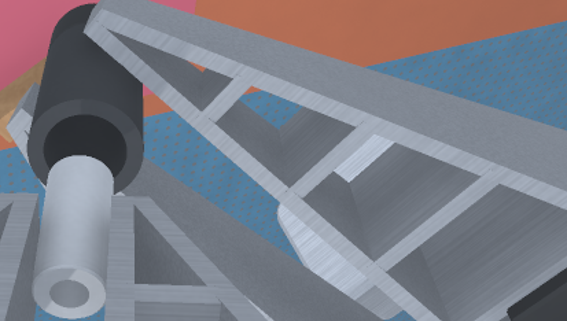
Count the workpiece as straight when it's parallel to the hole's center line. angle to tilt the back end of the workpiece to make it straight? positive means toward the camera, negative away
+6°

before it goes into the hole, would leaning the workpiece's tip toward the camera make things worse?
yes

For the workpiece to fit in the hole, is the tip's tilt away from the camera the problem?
No
